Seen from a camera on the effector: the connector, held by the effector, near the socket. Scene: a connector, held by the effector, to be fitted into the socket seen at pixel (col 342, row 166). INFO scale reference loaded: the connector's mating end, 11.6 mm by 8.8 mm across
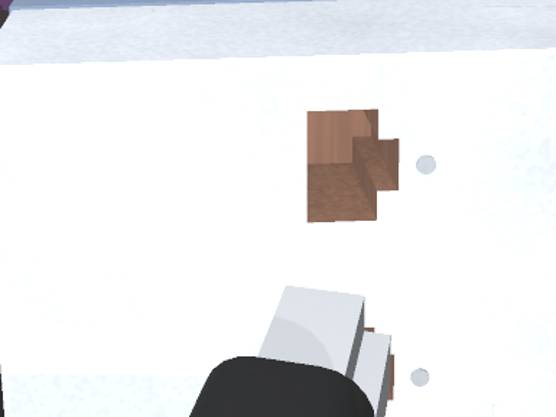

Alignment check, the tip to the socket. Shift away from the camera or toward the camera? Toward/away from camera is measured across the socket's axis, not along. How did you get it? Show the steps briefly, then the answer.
Tip at (325,350), socket at (342,166)
Gap along the axis ≈ 20.6 mm
Pushed straight in, it lands at (296,234)
Its miss has a component of 52.1 px away from the camera
Scale that way ≈ 8.83 px/mm
Offset = 52.1 / 8.83 = 5.9 mm
So: toward
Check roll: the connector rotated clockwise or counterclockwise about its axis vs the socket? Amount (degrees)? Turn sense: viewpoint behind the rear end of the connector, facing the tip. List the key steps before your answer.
Across its tip, its midline runs from (274,342) to (377,357)
Matched to the socket, that would run from (274,342) to (377,357)
So it's rolled about 0°
So: 0°
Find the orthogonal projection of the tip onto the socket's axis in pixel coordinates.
(382,267)
